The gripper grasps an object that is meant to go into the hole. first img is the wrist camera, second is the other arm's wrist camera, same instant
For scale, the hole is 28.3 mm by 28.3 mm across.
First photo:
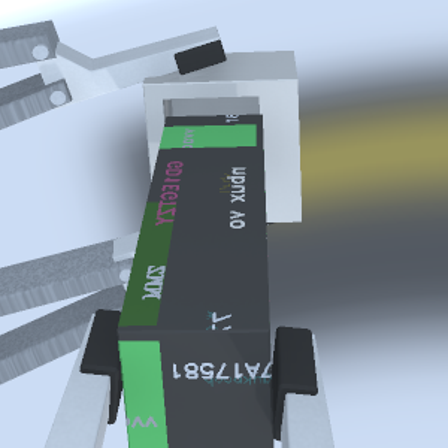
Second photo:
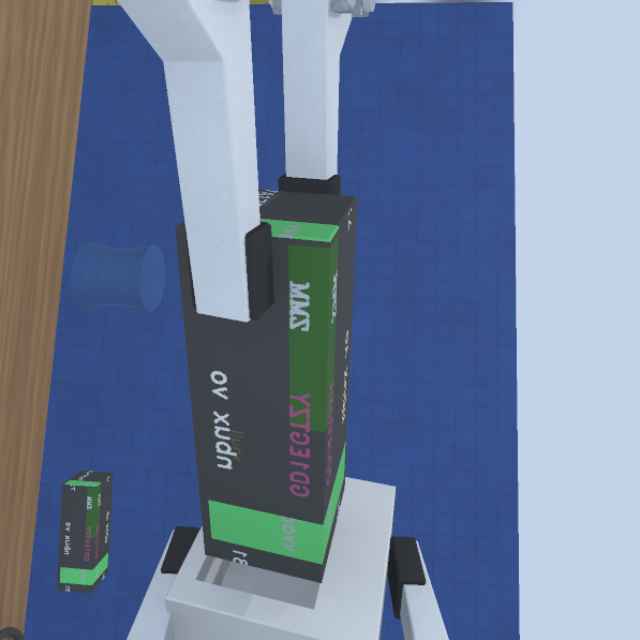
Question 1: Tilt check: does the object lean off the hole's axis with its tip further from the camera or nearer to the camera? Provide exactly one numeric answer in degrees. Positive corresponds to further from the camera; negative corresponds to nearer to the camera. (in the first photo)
0.0
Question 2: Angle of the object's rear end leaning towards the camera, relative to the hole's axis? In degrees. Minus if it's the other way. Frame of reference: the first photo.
0.0
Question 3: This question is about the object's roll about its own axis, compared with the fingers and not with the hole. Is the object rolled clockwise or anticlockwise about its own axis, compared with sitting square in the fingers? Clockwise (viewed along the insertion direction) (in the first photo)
anticlockwise
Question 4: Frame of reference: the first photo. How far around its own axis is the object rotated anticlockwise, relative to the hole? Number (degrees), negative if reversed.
-0.4
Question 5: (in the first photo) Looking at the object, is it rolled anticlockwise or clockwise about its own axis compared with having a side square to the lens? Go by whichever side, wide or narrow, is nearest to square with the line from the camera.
anticlockwise
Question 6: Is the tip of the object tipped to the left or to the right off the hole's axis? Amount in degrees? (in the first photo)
0.0°
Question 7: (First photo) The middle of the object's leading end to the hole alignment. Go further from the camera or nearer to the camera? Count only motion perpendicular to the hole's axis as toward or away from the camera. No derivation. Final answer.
nearer
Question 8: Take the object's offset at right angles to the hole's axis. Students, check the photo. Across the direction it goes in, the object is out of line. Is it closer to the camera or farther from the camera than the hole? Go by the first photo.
Farther
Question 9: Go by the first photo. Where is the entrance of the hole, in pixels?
[213, 141]
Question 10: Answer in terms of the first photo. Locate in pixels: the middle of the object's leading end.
[216, 157]
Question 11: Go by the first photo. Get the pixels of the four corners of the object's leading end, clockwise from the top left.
[166, 115], [262, 113], [265, 198], [172, 200]
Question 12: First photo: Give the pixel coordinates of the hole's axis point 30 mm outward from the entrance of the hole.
[207, 201]
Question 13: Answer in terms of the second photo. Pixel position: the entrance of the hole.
[272, 540]
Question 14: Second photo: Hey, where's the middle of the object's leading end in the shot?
[279, 519]
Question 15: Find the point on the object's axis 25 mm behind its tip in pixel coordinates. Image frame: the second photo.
[278, 439]
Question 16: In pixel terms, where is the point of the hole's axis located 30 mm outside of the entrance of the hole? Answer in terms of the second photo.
[269, 446]
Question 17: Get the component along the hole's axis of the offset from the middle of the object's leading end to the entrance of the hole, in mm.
6
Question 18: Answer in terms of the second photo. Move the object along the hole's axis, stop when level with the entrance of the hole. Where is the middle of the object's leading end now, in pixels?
[280, 538]
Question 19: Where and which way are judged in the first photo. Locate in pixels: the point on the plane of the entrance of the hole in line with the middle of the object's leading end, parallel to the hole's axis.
[217, 146]
